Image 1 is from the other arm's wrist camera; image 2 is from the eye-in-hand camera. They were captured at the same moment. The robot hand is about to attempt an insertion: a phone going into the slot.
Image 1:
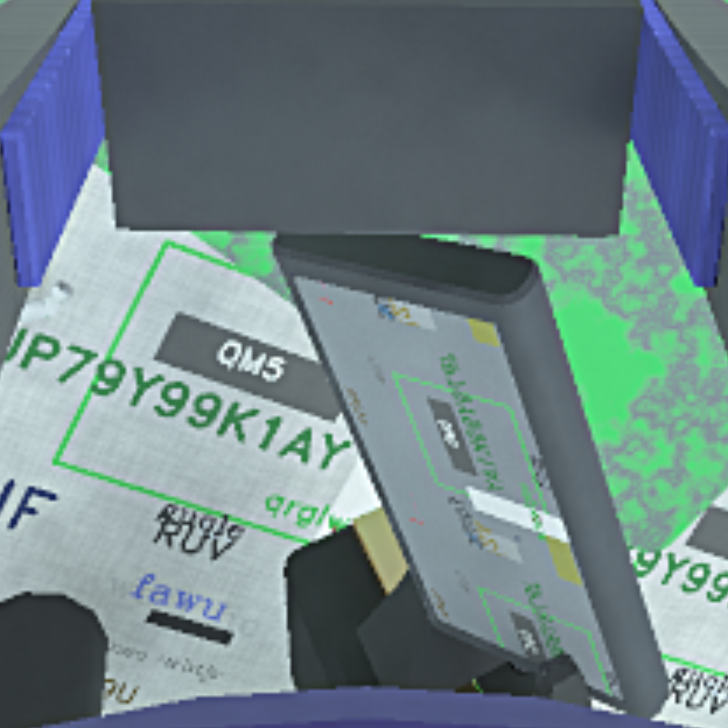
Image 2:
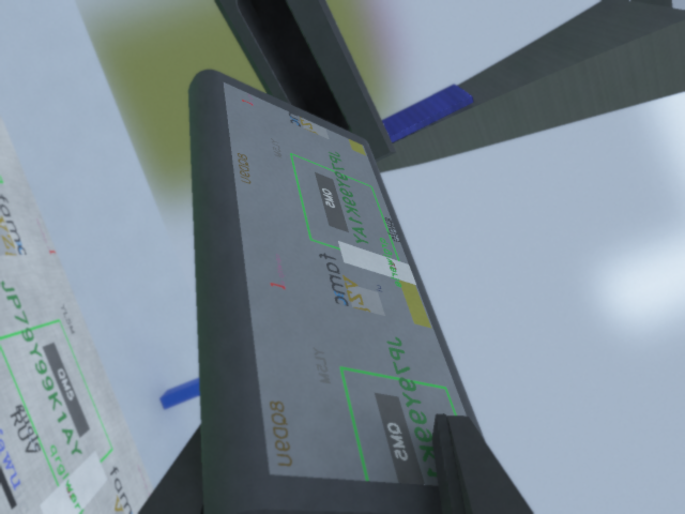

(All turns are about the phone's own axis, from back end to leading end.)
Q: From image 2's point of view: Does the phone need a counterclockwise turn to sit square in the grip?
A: Yes

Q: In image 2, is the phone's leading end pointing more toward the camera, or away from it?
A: Away

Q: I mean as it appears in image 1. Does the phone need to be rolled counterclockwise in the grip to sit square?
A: No
